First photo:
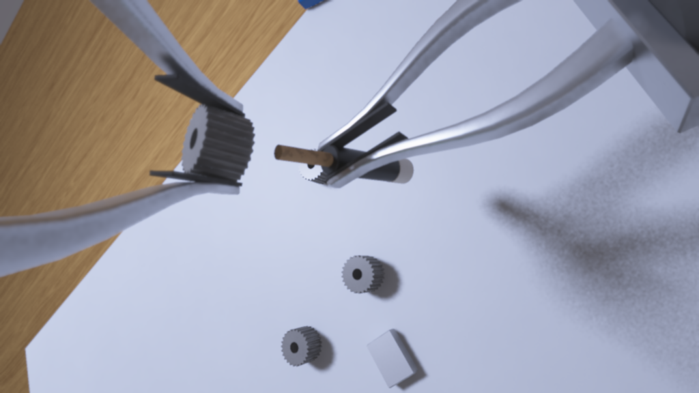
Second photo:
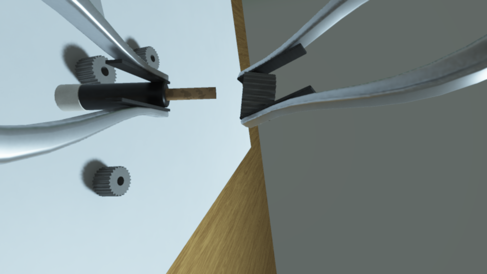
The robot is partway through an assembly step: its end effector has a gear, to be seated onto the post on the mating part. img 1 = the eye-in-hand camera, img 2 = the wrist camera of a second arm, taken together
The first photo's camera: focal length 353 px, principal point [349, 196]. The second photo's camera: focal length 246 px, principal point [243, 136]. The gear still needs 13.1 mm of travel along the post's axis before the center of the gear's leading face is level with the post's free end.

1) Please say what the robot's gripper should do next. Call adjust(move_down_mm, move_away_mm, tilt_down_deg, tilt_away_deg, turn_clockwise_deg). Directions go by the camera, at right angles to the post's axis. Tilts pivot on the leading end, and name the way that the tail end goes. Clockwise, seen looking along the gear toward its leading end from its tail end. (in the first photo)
adjust(-1.7, -3.6, 7, -3, 0)
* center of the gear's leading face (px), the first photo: [239, 151]
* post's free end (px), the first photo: [277, 152]
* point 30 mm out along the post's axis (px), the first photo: [193, 139]
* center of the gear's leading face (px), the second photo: [242, 95]
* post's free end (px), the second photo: [215, 92]
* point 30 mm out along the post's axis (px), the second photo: [276, 90]
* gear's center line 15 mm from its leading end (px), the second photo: [271, 97]
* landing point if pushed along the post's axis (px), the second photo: [216, 95]
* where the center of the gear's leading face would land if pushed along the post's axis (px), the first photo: [272, 155]
